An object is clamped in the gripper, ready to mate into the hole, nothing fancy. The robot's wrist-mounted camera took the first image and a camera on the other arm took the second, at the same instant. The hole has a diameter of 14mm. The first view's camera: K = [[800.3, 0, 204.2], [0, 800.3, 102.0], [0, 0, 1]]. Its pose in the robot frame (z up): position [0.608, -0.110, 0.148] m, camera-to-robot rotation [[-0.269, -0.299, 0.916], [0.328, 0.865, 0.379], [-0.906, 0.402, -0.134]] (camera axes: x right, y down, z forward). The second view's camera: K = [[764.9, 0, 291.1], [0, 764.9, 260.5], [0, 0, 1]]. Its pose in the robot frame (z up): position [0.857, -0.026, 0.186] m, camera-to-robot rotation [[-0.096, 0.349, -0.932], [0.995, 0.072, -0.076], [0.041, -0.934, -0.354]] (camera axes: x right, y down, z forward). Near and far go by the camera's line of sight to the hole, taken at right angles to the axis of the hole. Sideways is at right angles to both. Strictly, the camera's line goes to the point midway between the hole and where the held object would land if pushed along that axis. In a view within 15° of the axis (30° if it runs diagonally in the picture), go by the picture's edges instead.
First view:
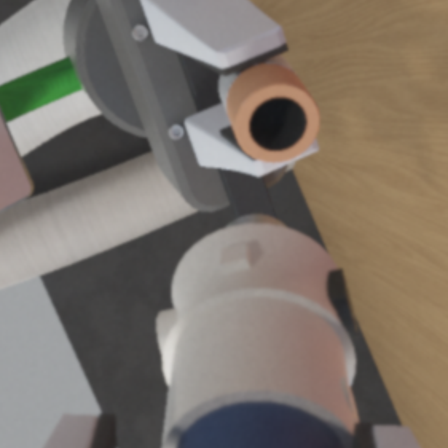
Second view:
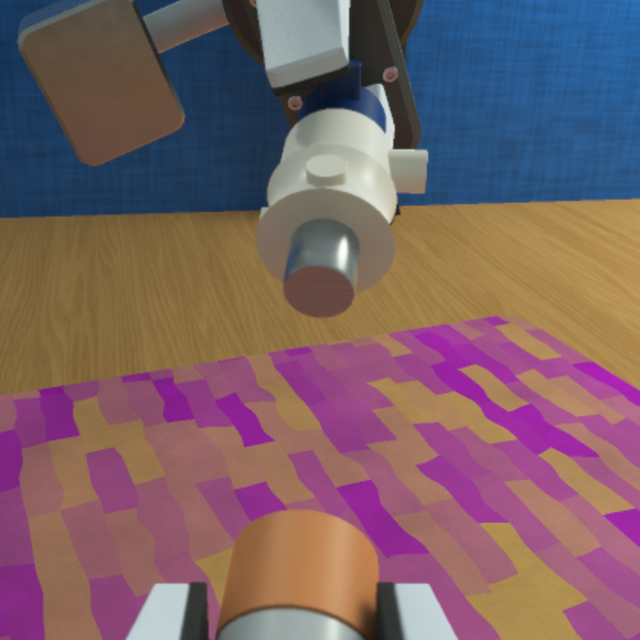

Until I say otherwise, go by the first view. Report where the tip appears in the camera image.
[256, 245]
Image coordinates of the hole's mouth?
[278, 124]
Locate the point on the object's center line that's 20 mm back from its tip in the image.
[257, 321]
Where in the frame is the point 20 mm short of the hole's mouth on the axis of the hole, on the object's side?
[297, 161]
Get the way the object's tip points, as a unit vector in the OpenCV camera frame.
[0.05, -0.43, 0.90]
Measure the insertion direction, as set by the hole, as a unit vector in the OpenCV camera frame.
[-0.12, -0.36, 0.93]
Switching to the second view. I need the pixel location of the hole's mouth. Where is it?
[305, 559]
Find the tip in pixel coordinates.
[318, 292]
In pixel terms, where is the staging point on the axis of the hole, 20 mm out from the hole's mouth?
[315, 456]
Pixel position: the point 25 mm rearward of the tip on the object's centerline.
[329, 211]
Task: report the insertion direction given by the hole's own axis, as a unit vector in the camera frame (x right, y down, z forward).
[-0.10, 0.49, -0.86]
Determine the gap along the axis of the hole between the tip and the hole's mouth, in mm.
48 mm
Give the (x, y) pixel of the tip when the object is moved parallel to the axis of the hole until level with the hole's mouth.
[292, 485]
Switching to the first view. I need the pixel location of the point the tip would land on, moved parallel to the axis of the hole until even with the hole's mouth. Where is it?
[219, 137]
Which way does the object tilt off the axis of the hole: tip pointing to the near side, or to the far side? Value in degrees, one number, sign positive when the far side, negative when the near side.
0
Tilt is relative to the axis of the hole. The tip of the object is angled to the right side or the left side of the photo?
It is angled to the right side.
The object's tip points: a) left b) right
b
